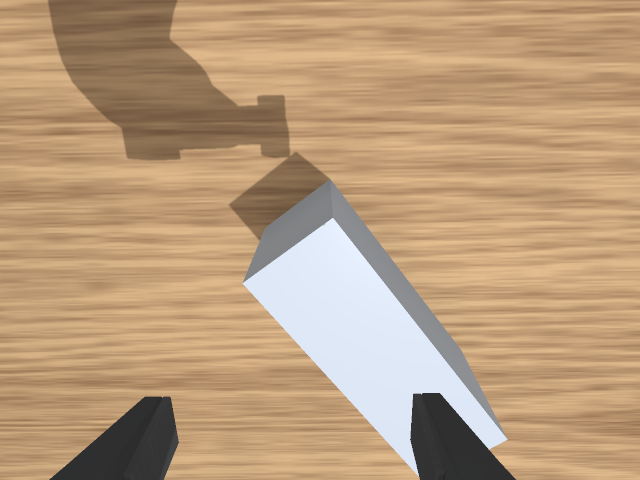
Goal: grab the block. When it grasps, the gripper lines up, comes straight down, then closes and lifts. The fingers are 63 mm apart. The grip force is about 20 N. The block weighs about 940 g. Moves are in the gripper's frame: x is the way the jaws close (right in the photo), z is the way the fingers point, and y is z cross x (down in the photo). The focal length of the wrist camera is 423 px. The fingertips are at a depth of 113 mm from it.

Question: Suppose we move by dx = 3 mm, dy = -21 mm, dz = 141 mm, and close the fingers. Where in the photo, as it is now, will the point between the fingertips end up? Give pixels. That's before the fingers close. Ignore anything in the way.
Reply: (312, 202)

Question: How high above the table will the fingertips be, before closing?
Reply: 69 mm

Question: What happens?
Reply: It slips out as the fingers close.
